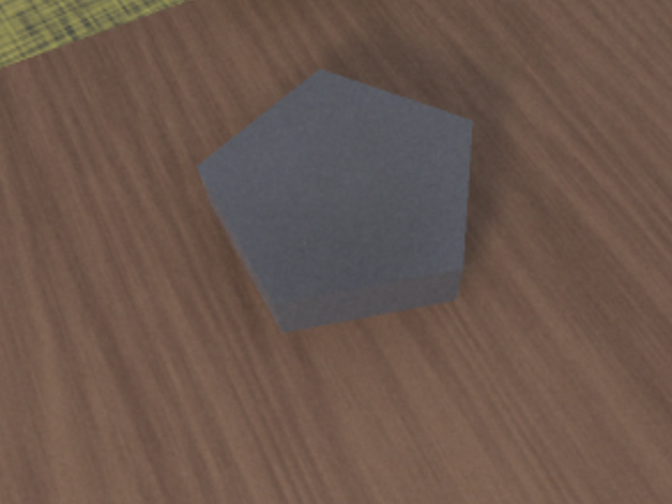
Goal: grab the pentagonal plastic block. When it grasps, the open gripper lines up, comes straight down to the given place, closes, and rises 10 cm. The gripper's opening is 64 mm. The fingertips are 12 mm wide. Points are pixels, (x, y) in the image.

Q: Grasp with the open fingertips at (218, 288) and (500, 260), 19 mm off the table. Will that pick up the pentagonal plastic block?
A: No
